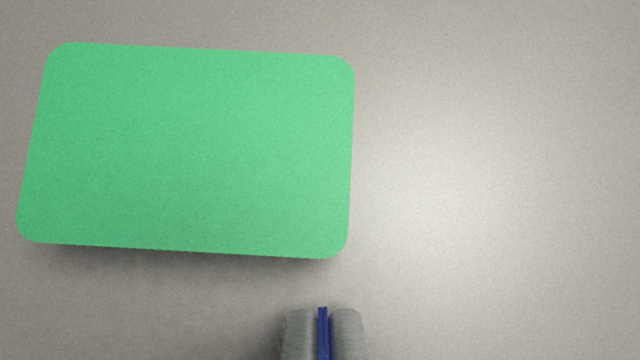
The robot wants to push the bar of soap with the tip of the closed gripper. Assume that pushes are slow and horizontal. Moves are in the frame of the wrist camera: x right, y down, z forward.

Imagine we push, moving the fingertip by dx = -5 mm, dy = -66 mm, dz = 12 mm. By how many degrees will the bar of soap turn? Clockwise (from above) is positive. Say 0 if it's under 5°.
-41

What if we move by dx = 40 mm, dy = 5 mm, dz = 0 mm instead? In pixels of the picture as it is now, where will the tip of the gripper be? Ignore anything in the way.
(450, 334)

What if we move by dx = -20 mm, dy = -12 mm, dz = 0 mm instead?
(260, 282)
